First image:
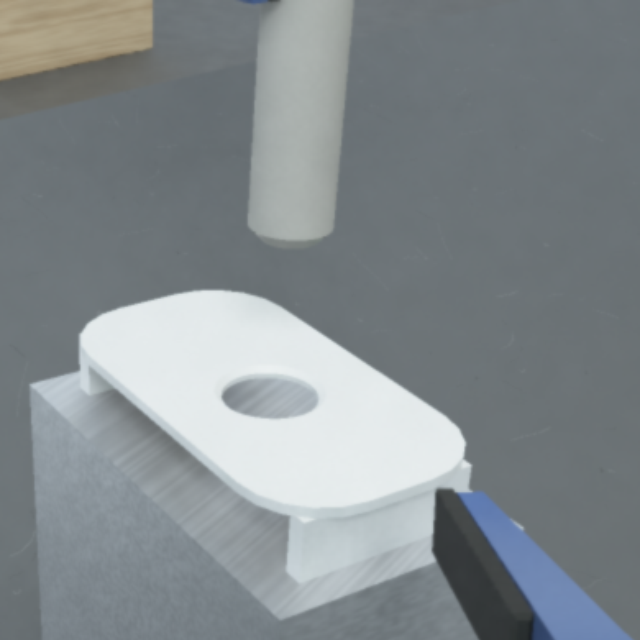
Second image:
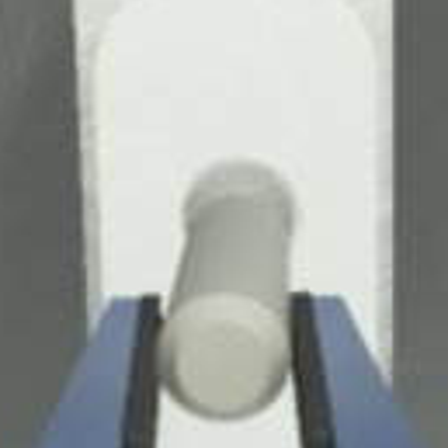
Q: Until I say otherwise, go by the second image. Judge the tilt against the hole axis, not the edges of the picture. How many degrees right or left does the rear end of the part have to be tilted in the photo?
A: 2° right.

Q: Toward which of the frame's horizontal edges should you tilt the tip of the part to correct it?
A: Toward the bottom edge

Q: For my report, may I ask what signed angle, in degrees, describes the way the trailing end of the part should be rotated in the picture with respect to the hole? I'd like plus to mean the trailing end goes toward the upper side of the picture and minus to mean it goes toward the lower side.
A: +2°

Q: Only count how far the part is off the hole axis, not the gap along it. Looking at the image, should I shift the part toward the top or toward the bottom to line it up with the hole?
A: Shift it toward the bottom of the image.

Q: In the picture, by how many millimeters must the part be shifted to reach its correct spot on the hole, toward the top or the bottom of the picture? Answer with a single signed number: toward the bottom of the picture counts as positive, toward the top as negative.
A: +2 mm
